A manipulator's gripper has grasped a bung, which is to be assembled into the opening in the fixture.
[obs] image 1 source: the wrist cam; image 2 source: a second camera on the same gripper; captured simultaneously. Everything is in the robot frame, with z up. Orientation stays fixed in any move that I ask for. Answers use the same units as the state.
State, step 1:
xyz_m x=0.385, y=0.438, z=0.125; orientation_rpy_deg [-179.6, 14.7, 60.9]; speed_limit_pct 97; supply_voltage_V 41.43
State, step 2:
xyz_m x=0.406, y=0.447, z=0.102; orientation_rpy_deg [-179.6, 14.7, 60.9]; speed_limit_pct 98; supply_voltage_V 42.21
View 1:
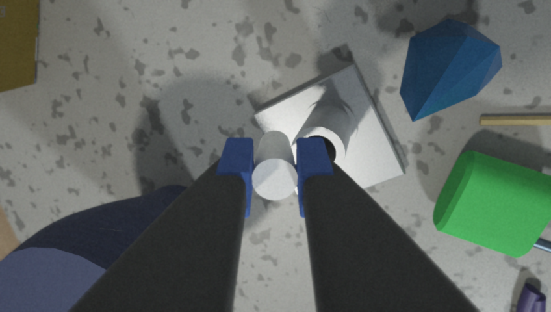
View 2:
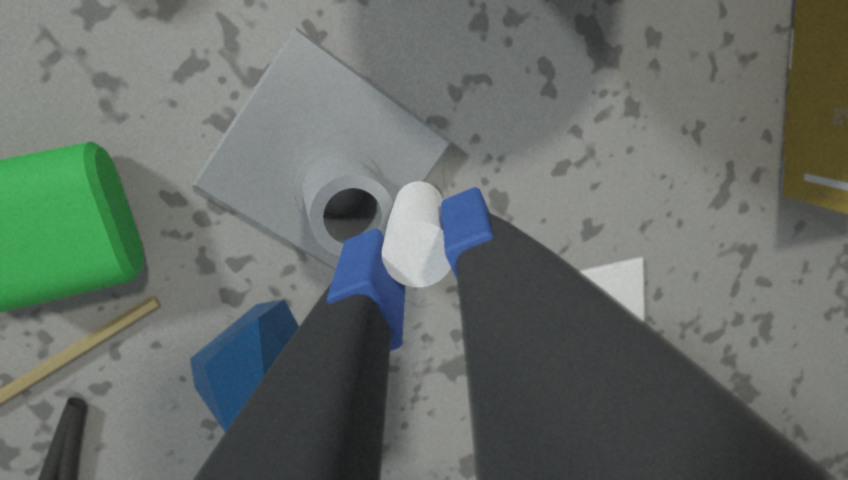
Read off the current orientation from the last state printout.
[-179.6, 14.7, 60.9]
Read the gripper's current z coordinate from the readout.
0.102
